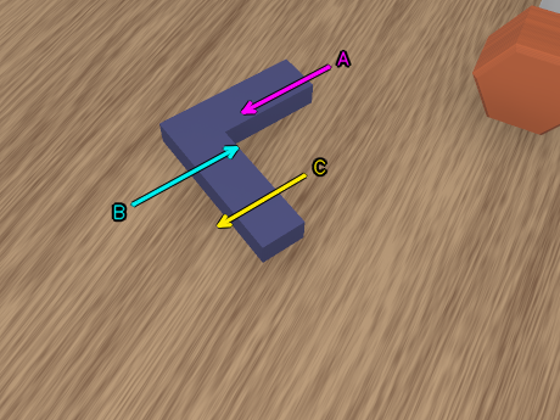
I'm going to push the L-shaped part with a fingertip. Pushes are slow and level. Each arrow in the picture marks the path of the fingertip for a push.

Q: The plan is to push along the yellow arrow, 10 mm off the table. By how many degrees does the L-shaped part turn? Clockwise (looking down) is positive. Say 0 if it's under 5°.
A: 35
